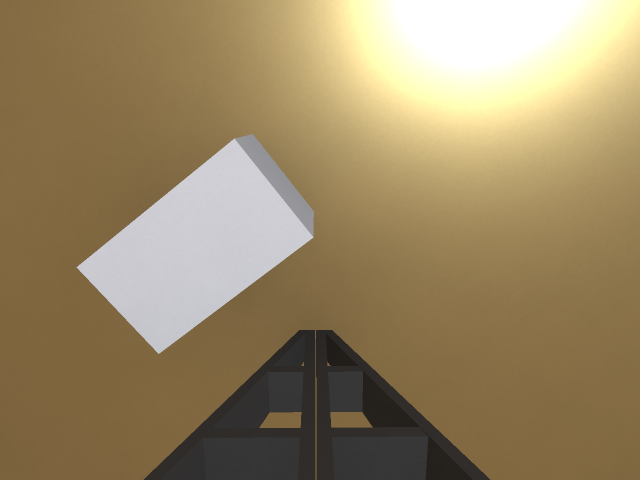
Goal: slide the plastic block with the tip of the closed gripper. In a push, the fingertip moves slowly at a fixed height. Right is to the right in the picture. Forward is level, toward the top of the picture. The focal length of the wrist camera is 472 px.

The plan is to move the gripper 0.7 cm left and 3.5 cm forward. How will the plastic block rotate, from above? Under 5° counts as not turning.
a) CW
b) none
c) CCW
c
